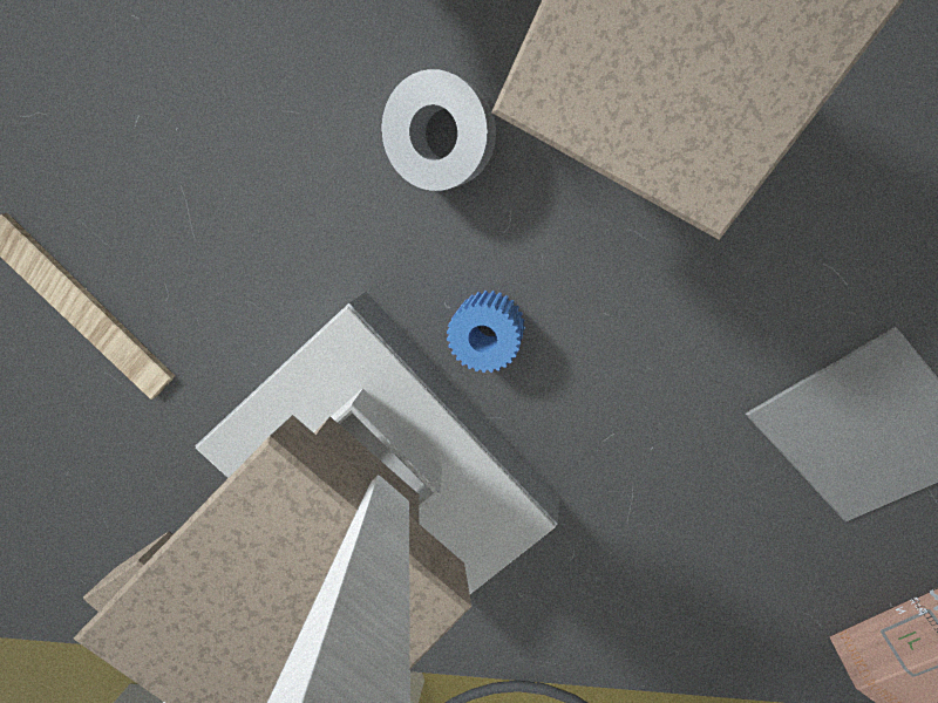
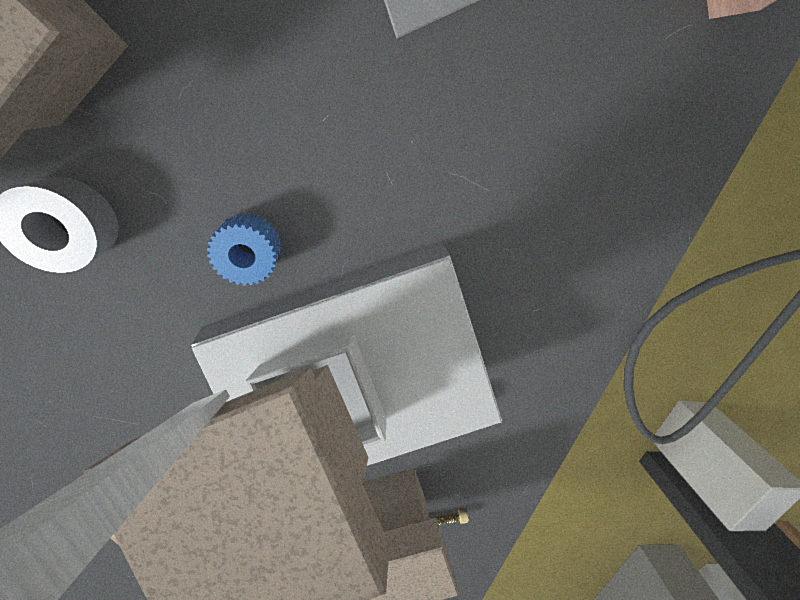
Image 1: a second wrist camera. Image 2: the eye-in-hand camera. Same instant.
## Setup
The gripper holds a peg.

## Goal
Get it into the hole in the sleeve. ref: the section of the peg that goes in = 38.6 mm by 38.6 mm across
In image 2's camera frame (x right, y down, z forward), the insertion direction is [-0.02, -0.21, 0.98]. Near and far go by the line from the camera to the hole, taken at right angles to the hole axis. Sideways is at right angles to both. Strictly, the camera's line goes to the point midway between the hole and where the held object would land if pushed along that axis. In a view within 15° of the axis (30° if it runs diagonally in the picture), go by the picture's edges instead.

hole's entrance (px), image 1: [350, 489]
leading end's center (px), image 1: [333, 499]
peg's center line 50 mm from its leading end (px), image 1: [289, 601]
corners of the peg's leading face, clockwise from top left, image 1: [329, 416], [419, 494], [337, 578], [244, 503]
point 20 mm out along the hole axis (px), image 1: [335, 522]
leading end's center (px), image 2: [301, 430]
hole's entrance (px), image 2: [317, 411]
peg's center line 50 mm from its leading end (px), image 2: [245, 516]
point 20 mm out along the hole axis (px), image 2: [306, 439]
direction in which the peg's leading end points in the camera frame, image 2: [0.03, -0.10, 0.99]
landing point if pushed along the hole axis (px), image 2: [308, 414]
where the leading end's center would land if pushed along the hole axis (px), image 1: [342, 481]
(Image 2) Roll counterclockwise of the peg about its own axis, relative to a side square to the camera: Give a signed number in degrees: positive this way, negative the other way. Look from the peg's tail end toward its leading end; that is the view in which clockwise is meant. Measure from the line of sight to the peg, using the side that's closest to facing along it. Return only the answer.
-34
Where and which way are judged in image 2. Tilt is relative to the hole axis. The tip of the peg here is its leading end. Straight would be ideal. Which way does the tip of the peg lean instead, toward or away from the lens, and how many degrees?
Away from the lens, 5°
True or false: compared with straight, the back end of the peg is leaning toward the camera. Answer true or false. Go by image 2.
true
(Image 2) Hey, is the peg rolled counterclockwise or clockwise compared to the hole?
counterclockwise
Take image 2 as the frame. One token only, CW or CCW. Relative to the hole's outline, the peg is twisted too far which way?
CCW
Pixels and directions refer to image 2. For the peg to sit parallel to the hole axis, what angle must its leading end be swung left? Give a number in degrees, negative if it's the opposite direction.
+5
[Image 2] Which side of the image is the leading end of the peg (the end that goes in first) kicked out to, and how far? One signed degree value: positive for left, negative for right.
-5°
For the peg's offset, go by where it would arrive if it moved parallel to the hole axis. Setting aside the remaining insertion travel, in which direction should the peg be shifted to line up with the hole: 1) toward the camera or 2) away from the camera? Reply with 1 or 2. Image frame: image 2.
1
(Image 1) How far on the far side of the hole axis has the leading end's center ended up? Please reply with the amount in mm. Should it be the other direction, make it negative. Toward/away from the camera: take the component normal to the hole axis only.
-1.4
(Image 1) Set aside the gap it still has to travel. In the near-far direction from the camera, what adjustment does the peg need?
Move it farther from the camera.
